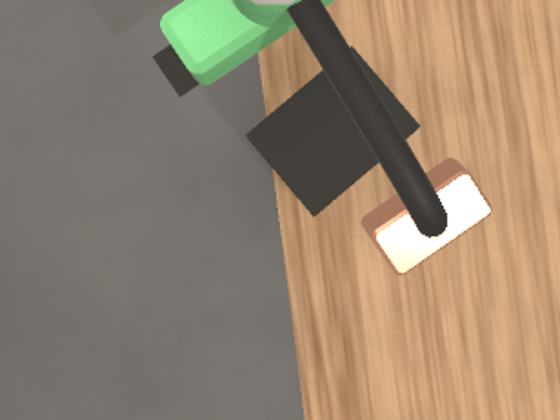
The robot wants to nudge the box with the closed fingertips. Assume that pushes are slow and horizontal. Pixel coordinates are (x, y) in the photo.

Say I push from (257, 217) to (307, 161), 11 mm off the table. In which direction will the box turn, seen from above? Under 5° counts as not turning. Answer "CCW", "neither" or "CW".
neither
